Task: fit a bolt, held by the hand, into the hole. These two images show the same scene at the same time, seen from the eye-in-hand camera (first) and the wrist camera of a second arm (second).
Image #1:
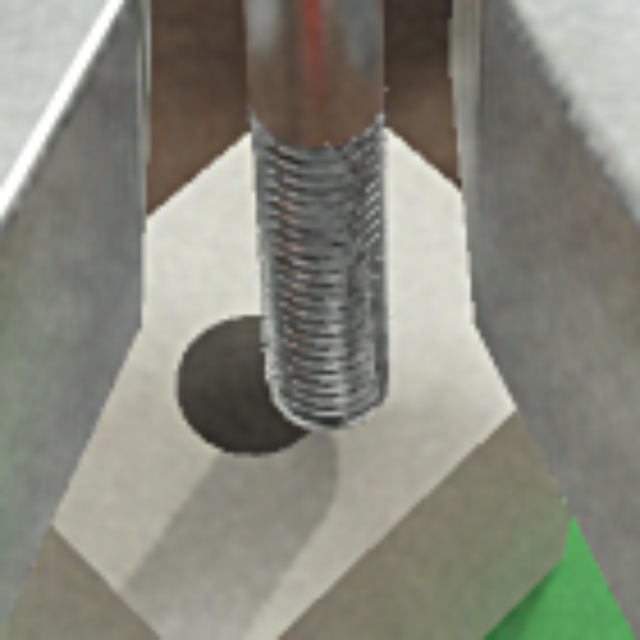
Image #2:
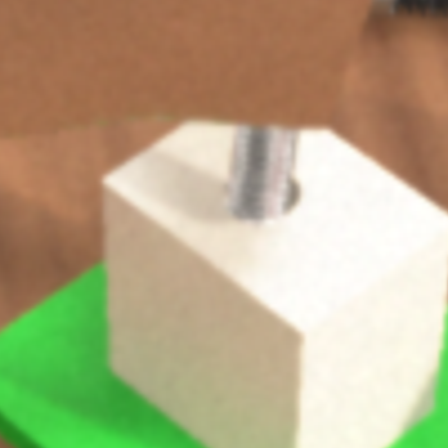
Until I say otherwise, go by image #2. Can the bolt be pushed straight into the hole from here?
No. Swing the bolt's top 6° left and 3° to the near side, pivoting on its bottom. Move the bolt 0.6 mm right and 3.7 mm to the far side. Then slide it straight in.
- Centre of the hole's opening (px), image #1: [251, 384]
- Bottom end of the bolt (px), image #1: [328, 380]
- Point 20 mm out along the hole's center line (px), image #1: [254, 162]
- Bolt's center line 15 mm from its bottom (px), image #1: [320, 186]
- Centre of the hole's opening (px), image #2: [262, 192]
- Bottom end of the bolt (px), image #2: [255, 205]
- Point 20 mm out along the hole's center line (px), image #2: [267, 23]
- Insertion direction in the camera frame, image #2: [0.01, 0.56, 0.83]
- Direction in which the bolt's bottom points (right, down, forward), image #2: [-0.10, 0.60, 0.80]
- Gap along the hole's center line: 1.8 mm
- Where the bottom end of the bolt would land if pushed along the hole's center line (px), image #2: [255, 220]
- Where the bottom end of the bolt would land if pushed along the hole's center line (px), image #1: [327, 398]
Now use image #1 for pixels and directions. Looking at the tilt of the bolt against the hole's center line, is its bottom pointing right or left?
Right
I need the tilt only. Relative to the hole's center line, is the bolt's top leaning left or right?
Left
